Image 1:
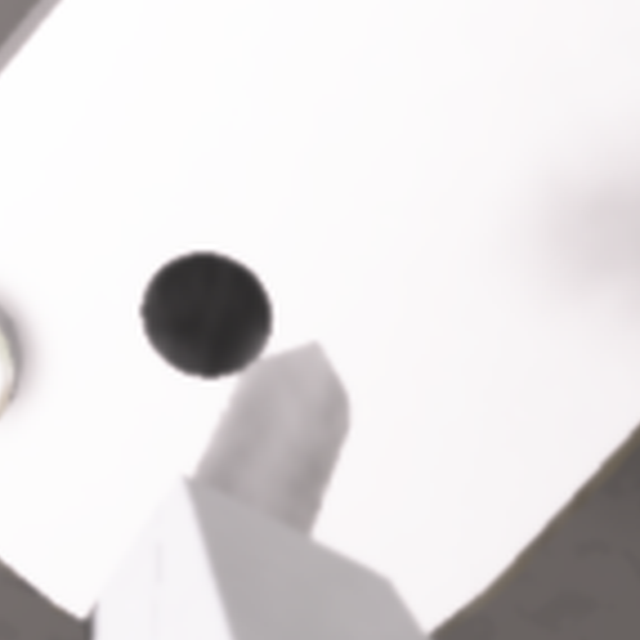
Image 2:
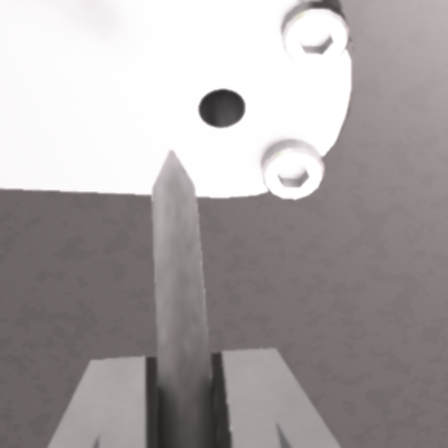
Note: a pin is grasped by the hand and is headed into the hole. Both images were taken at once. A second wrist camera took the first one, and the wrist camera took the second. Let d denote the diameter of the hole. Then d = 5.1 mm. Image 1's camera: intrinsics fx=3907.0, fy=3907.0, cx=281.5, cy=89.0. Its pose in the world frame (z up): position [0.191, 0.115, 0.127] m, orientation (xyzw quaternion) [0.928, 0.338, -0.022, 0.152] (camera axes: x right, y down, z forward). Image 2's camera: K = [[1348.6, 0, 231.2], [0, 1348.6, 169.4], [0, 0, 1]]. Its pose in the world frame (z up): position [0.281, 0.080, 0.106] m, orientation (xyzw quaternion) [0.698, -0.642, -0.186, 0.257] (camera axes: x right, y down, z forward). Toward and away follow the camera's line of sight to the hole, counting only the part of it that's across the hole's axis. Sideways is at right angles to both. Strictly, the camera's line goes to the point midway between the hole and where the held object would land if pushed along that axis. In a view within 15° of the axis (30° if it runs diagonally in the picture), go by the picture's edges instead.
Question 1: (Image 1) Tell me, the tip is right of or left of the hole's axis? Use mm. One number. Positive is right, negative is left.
+4

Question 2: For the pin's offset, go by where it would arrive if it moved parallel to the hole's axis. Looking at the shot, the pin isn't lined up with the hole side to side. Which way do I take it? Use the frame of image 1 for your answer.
Left

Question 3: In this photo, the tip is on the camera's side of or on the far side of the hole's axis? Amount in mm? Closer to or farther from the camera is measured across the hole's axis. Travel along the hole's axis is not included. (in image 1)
camera's side, 5 mm

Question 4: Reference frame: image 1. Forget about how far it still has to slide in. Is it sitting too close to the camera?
Yes
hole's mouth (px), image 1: (206, 315)
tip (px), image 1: (315, 349)
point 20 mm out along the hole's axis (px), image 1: (107, 512)
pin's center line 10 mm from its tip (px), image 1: (273, 452)
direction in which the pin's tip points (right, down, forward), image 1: [0.14, -0.27, 0.95]
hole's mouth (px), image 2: (222, 108)
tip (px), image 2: (171, 151)
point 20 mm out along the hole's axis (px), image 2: (236, 230)
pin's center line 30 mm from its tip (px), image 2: (184, 376)
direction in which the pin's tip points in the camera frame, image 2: [-0.07, -0.60, 0.80]
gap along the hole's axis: 12 mm
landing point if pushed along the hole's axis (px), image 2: (167, 85)
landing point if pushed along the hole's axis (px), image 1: (357, 246)
